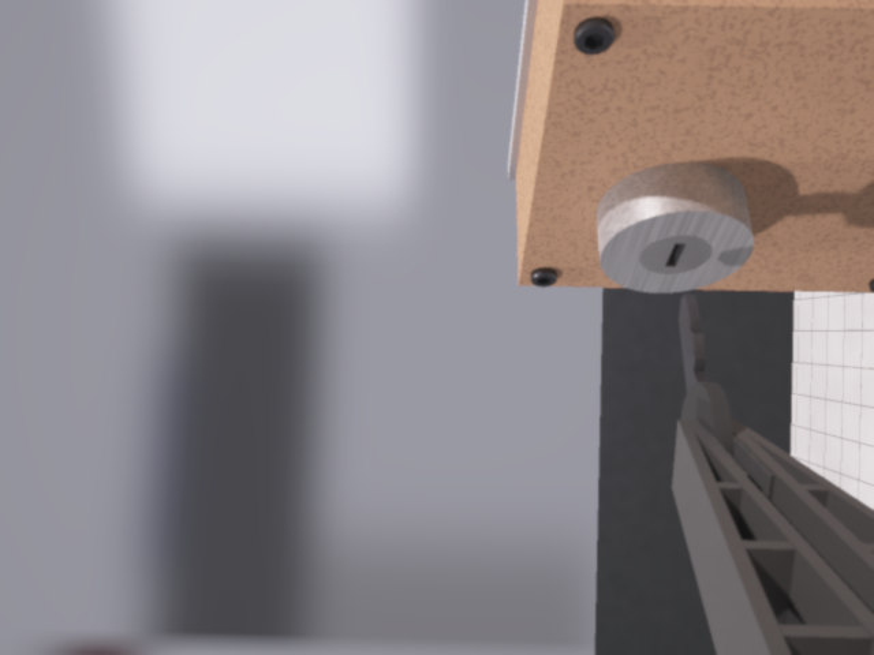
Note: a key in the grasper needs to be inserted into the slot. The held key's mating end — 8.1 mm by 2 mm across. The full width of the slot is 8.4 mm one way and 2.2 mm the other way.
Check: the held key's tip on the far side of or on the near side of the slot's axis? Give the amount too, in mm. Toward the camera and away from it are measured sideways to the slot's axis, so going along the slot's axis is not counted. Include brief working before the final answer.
Leading end at (687, 297), slot at (675, 255)
Gap along the axis ≈ 9.0 mm
Pushed straight in, it lands at (682, 258)
Its miss has a component of 4.3 px to the far side
Scale that way ≈ 2.65 px/mm
Offset = 4.3 / 2.65 = 1.6 mm
Answer: Far side, 1.6 mm

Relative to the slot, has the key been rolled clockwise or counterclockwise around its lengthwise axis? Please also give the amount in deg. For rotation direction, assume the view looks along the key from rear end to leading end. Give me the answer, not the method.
0 degrees

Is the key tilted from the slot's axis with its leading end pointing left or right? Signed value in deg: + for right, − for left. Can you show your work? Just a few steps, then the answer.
Leading end at (687, 297)
20 mm back along its center line: (699, 392)
If it were straight, that would be at (700, 390)
The difference has a component of 1.2 px left
At about 5.65 px/mm, that's 1.2 / 5.65 = 0.2 mm
Its rear end leans asin(0.2 / 20) = 1° that way, so its leading end points right
Answer: 1

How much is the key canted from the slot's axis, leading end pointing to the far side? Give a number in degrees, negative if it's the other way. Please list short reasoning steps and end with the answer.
If it were straight, the key would be seen about 61° from end-on
It's seen about 63° from end-on
Its rear end leans 63 - 61 = 2° to the far side, so its leading end points to the near side
Answer: -2

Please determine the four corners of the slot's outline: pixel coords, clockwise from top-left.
(675, 243), (686, 243), (675, 266), (664, 266)

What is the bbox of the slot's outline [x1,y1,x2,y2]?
[664, 243, 686, 266]

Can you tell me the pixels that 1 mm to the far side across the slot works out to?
2.7

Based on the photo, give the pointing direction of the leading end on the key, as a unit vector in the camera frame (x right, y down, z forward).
[0.02, -0.90, 0.43]

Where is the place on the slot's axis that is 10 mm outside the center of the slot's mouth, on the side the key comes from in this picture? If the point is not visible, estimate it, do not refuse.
(680, 298)
